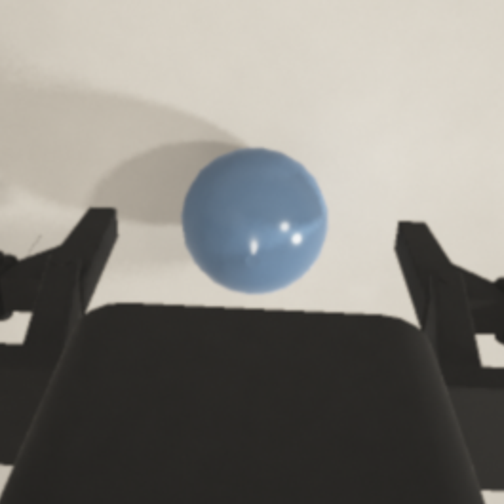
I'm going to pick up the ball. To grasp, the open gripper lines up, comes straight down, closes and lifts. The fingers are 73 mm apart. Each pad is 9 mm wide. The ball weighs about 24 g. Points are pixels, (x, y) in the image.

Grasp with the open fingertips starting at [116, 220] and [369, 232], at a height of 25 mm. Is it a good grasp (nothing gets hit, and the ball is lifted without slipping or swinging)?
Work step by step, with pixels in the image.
Way in: clear.
The fingers overlap it by 18 mm from their tips.
Width at the pads: 41 mm
Once gripped, the pads press on it about 10° from head-on.
Weight: about 24 g
Center of mass: [254, 219], 0 mm horizontally from the middle of where it's gripped
The pads can hold that.
Answer: Yes.
